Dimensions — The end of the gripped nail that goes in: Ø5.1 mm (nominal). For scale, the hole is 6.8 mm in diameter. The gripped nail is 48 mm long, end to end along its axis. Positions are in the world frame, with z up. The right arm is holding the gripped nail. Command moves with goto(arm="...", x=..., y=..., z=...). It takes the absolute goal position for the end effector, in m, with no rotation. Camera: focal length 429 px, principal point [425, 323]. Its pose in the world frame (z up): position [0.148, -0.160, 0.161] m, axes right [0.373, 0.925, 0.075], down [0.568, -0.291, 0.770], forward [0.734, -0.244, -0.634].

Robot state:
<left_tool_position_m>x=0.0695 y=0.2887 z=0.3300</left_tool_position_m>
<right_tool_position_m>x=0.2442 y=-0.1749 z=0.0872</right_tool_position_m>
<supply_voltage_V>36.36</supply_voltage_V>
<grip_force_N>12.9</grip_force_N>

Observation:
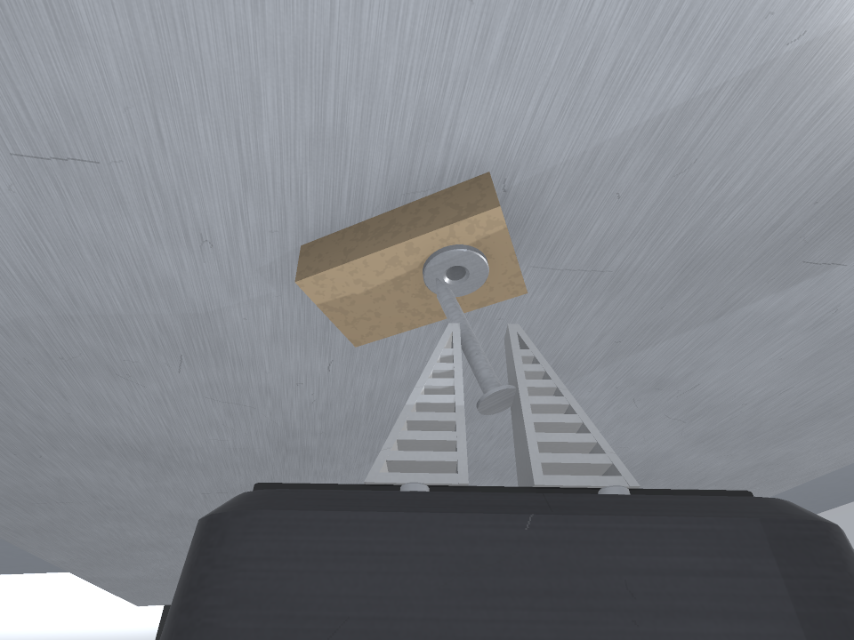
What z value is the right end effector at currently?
0.0872 m

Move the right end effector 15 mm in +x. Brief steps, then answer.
Now at x=0.2442 y=-0.1749 z=0.0872
Move by x=0.0150 y=0.0000 z=0.0000
x: 0.2442 + 0.0150 = 0.2592
y: -0.1749 + 0.0000 = -0.1749
z: 0.0872 + 0.0000 = 0.0872
So: goto(arm="right", x=0.2592, y=-0.1749, z=0.0872)
